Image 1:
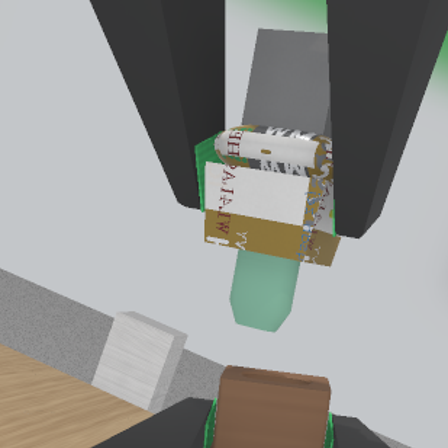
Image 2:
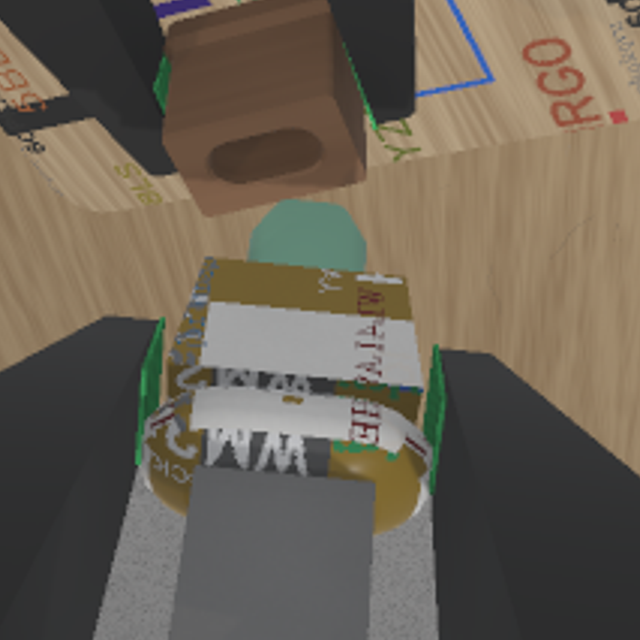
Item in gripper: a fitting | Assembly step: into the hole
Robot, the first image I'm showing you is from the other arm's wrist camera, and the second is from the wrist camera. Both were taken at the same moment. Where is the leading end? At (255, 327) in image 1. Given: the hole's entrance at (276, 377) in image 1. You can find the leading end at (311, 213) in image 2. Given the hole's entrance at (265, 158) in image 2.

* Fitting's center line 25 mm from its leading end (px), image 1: (274, 228)
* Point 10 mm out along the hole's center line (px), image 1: (281, 338)
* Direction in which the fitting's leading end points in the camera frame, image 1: [-0.19, 0.97, 0.14]
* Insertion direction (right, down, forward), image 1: [-0.13, 0.98, 0.15]
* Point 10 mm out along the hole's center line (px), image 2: (262, 206)
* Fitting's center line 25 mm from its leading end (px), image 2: (297, 353)
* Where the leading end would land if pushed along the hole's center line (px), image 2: (312, 157)
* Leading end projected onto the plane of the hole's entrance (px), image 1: (250, 373)

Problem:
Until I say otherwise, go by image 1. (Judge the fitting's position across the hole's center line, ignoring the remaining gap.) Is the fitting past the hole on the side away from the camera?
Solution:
Yes

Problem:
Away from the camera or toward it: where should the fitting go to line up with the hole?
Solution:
Toward it

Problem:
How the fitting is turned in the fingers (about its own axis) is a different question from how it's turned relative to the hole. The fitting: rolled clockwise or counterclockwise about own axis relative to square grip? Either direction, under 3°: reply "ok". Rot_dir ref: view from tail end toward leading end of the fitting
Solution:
ok

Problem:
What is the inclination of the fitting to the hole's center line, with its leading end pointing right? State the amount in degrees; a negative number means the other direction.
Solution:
-4

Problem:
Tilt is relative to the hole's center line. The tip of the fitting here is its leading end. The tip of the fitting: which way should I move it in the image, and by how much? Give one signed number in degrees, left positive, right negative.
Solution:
-4°

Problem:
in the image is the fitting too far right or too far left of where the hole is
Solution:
too far left

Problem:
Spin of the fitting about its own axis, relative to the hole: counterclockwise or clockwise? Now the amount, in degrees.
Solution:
23° clockwise

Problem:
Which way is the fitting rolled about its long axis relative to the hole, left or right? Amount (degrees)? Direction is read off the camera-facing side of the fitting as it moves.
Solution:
23° left
